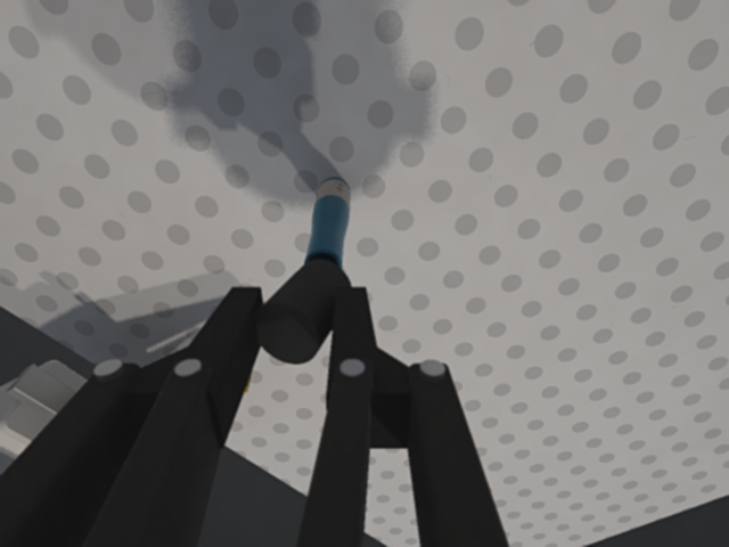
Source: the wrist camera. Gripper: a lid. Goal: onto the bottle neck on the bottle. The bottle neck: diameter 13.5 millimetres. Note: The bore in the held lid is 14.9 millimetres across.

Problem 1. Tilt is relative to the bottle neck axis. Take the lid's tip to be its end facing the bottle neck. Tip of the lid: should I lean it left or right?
Left.
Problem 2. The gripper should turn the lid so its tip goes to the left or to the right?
So the tip goes to the left.
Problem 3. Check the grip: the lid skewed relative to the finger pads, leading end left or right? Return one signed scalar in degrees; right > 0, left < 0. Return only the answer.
17
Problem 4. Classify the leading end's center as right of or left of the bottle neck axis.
right
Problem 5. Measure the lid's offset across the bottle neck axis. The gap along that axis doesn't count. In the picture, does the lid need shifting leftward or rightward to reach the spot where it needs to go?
It needs shifting leftward.
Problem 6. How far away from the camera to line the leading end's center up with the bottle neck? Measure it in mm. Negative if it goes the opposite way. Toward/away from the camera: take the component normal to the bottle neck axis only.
0.3
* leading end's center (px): (324, 286)
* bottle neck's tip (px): (323, 266)
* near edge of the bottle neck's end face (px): (325, 249)
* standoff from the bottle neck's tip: 13.1 mm
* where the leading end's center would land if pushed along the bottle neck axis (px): (327, 266)
